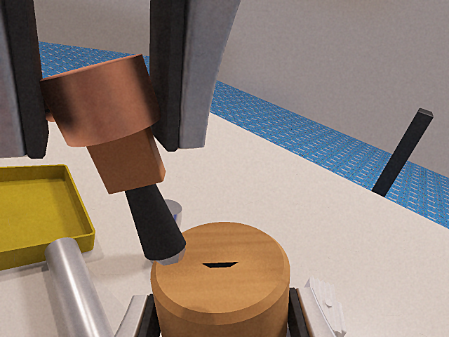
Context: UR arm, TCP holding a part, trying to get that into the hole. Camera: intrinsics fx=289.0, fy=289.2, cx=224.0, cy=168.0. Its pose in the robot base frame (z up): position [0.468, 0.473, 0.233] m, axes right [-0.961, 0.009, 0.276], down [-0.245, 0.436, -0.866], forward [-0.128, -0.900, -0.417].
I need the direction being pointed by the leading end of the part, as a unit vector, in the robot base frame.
[-0.48, -0.02, -0.88]
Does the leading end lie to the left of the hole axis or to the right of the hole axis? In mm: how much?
Left, 13.2 mm
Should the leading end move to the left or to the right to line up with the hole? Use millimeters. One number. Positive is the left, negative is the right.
-13.2
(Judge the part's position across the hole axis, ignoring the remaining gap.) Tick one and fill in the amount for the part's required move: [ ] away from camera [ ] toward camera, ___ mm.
Away from camera, 9.4 mm
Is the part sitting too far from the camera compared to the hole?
No
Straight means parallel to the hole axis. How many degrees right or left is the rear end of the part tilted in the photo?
10° left.
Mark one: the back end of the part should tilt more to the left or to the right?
right
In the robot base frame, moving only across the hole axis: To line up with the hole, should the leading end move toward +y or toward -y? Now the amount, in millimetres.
-y, 11.4 mm
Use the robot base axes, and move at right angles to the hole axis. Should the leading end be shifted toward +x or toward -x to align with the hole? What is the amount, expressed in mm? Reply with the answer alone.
-x, 11.1 mm
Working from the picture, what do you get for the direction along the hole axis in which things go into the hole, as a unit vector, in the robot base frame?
[-0.33, 0.03, -0.95]
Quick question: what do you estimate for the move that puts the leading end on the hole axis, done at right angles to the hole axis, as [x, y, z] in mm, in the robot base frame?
[-11.1, -11.4, 3.5]
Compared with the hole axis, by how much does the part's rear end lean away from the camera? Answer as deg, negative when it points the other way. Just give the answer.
-1
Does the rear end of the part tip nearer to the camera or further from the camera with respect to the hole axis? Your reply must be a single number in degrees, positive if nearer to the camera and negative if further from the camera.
1
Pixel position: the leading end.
(171, 263)
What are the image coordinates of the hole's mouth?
(220, 265)
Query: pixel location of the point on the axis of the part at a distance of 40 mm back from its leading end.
(108, 111)
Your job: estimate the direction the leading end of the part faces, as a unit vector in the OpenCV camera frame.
[0.22, 0.87, 0.45]
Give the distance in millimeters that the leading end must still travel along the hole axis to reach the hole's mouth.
11.9 mm
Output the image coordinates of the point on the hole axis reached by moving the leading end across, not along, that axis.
(217, 233)
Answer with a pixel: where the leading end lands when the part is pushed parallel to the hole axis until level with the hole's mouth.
(176, 297)
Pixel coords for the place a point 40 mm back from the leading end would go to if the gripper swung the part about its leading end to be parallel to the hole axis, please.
(145, 104)
